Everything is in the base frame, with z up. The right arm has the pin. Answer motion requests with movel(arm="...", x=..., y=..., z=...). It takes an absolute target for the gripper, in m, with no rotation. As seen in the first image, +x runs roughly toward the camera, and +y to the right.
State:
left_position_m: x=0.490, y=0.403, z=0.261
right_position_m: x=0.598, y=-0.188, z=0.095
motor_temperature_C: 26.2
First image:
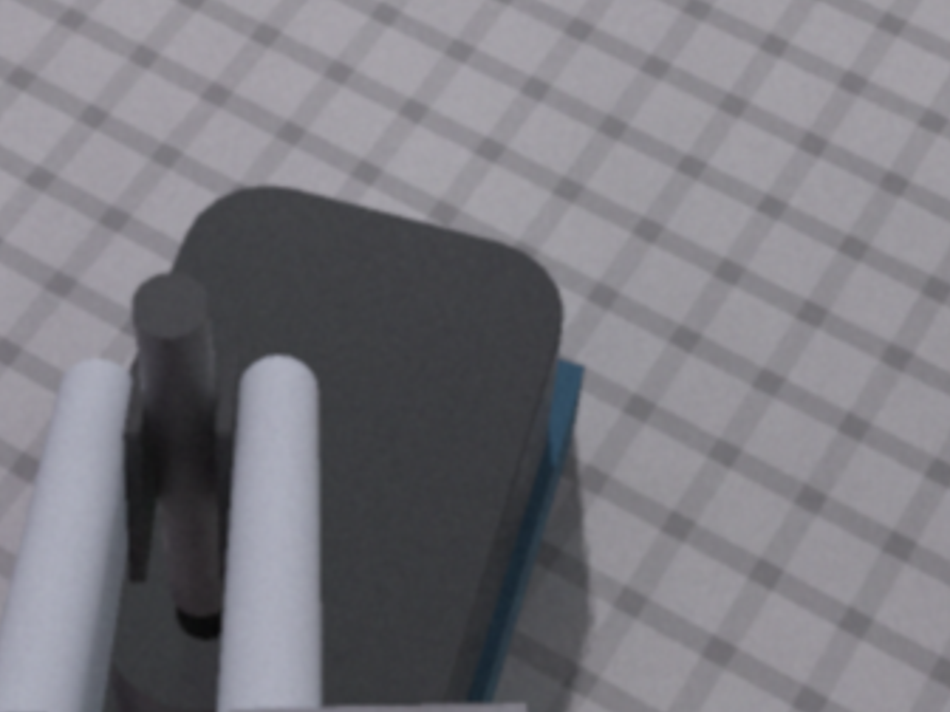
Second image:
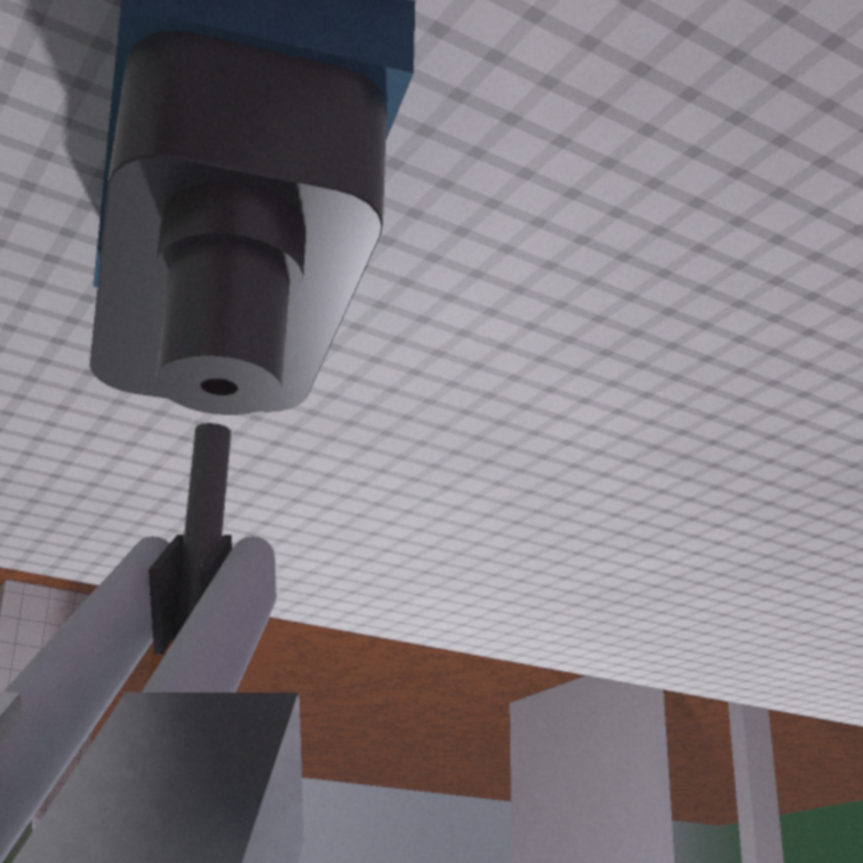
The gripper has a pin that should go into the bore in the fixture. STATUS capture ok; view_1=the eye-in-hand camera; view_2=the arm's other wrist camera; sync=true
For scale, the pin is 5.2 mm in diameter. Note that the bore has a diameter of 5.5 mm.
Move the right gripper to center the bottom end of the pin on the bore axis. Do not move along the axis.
movel(arm="right", x=0.597, y=-0.188, z=0.095)
